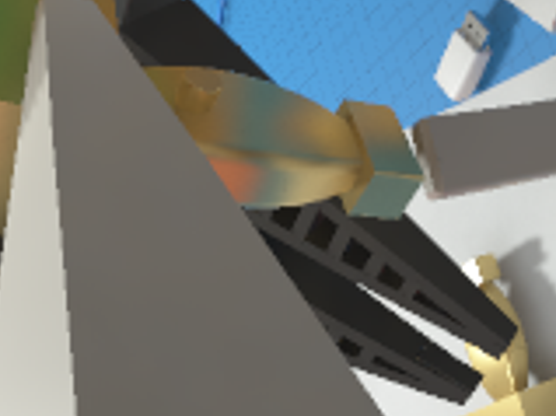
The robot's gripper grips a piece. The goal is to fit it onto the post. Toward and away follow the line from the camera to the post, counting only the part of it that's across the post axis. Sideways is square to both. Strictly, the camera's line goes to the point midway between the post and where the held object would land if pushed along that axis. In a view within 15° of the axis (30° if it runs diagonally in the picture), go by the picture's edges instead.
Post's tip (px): (422,159)
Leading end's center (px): (395,161)
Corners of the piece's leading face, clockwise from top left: (392,104), (427,178), (398,221), (367,146)
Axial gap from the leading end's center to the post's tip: 4 mm
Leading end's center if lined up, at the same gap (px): (403,162)
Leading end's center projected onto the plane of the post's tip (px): (413,159)
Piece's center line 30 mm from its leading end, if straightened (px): (241,179)

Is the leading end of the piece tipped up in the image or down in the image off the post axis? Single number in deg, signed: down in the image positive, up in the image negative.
13

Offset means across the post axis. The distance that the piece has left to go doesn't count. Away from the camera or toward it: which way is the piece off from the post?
away

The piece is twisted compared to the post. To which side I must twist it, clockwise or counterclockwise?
Clockwise

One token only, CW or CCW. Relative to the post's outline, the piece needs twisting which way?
CW

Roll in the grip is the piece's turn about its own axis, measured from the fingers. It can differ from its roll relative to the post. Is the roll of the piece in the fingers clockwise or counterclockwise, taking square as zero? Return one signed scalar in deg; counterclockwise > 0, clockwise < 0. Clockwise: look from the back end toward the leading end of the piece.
-4
